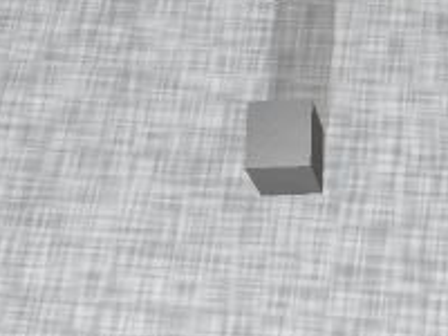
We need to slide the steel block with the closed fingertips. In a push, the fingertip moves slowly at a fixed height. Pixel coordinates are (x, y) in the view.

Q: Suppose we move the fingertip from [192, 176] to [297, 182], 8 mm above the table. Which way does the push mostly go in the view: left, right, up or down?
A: right

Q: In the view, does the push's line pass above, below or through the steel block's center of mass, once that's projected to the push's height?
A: Below it

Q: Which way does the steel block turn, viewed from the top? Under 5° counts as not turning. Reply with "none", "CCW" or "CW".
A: CCW
